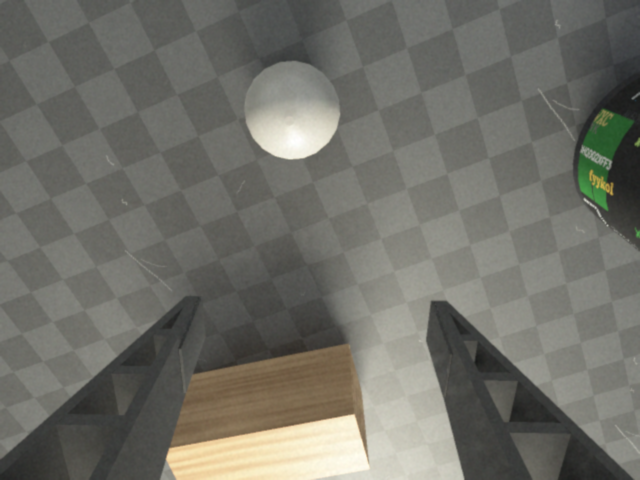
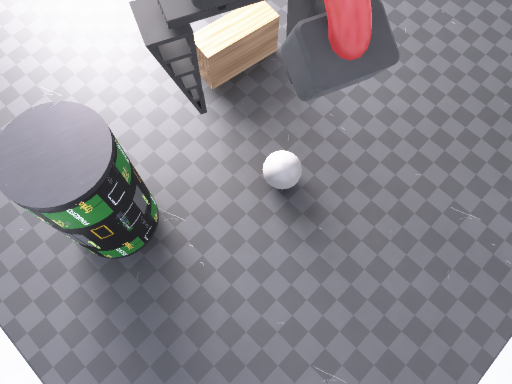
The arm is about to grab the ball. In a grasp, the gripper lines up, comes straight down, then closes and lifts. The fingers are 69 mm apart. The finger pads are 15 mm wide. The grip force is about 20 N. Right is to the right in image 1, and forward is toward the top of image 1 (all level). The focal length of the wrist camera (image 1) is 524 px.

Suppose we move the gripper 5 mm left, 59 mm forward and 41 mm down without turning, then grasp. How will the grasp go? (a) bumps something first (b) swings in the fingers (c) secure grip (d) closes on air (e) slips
c

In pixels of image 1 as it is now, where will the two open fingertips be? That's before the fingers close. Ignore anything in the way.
(197, 98) and (404, 103)

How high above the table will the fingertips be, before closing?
18 mm
